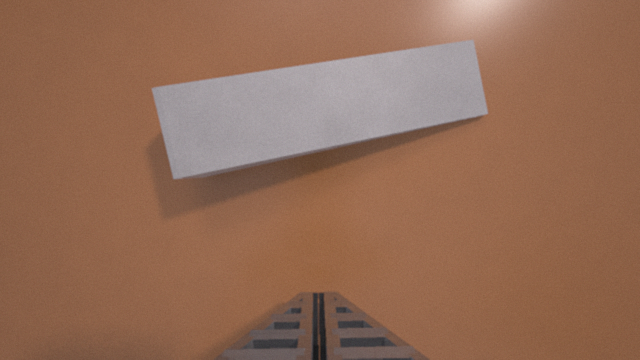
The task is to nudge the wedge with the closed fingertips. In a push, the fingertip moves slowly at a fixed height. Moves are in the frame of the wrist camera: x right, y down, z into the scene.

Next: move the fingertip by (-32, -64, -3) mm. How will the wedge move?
It slides, and turns clockwise by about 20° (seen from above).

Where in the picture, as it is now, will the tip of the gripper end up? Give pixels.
(227, 122)

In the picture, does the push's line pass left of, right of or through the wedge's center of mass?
Left of it
